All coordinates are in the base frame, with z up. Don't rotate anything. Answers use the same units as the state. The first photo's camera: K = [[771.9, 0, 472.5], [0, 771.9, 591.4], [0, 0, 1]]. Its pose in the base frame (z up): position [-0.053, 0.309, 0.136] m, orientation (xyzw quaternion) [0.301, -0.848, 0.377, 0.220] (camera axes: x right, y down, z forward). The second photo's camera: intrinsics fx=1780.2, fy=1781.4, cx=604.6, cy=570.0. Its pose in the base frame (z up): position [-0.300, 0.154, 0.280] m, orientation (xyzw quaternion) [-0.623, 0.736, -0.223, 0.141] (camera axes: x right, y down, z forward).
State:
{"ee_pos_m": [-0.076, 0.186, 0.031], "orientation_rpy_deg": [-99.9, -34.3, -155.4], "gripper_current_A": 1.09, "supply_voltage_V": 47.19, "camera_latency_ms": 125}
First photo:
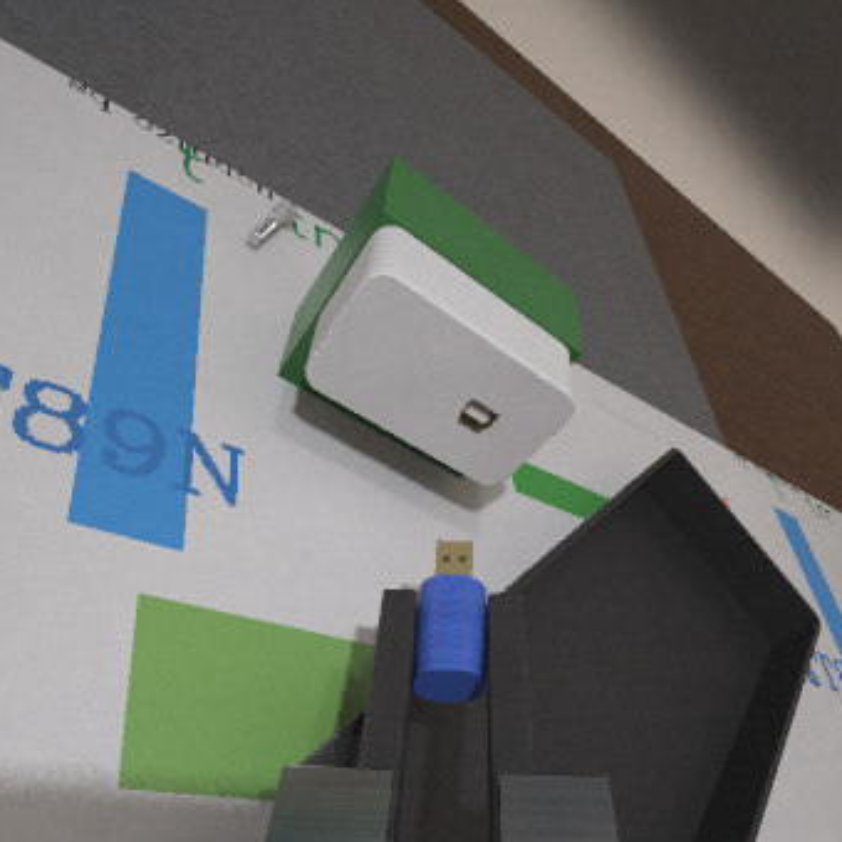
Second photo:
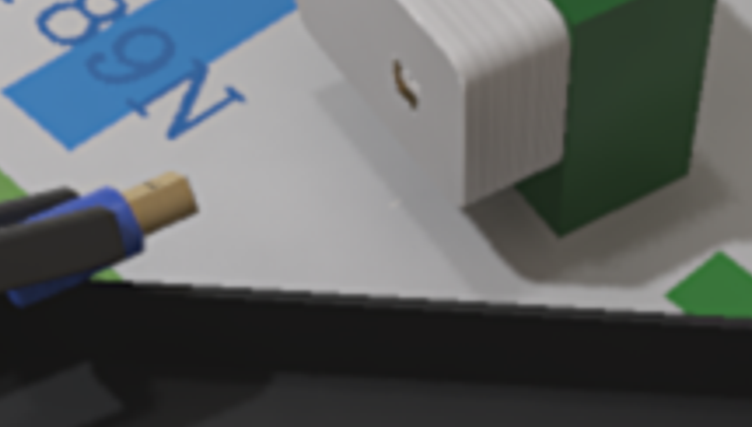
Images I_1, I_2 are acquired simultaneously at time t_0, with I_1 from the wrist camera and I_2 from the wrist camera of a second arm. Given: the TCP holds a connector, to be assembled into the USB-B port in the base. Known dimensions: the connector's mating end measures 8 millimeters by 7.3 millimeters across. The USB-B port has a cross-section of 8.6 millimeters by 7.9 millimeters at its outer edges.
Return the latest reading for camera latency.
125 ms
